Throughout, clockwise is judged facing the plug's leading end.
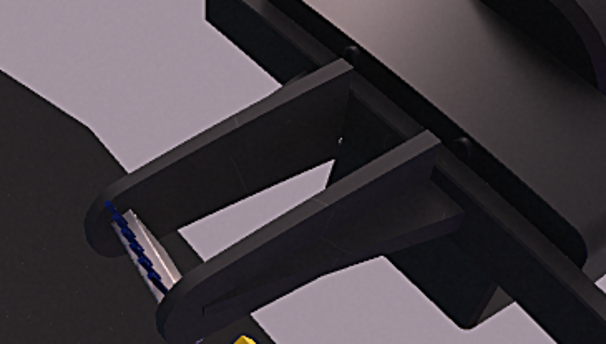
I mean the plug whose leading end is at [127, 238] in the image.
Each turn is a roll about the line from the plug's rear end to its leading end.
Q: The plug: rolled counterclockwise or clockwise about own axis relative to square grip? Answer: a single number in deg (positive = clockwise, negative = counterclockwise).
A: +7

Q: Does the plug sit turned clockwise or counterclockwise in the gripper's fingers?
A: clockwise
